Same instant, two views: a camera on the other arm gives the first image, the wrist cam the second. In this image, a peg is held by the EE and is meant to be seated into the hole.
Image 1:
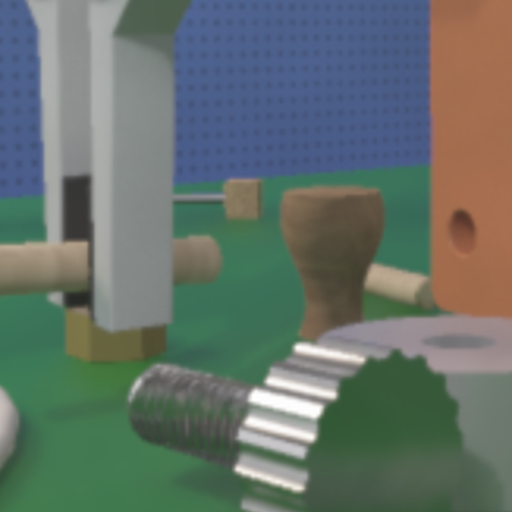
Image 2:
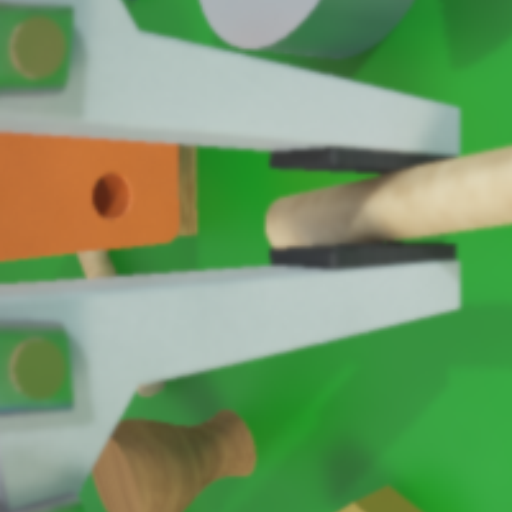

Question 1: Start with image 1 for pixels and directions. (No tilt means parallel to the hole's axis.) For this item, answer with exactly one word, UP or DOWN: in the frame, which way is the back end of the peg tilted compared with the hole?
UP

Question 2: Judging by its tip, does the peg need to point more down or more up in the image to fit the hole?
up

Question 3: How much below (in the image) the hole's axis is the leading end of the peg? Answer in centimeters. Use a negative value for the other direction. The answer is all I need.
0.07

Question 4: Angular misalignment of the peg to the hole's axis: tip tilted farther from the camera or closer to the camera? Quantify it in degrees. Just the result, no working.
farther, 10°

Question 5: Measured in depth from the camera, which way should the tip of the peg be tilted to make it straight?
Toward the camera

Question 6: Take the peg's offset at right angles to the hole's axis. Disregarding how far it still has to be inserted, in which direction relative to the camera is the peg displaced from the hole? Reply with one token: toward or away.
away
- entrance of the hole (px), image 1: (461, 233)
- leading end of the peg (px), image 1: (210, 260)
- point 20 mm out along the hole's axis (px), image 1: (374, 241)
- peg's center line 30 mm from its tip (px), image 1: (63, 267)
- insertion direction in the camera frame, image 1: [0.88, -0.06, 0.47]
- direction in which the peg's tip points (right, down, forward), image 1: [0.79, -0.01, 0.61]
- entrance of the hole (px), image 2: (112, 196)
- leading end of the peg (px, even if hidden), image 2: (286, 226)
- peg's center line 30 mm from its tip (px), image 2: (435, 198)
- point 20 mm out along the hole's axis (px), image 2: (163, 198)
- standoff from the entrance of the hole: 5.28 cm
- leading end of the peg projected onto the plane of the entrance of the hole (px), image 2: (118, 213)
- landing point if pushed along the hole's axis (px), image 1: (451, 238)

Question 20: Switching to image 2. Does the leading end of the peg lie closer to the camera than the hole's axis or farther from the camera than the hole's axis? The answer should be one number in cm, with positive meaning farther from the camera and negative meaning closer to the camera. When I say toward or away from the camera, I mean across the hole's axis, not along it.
0.16

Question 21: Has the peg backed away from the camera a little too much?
Yes
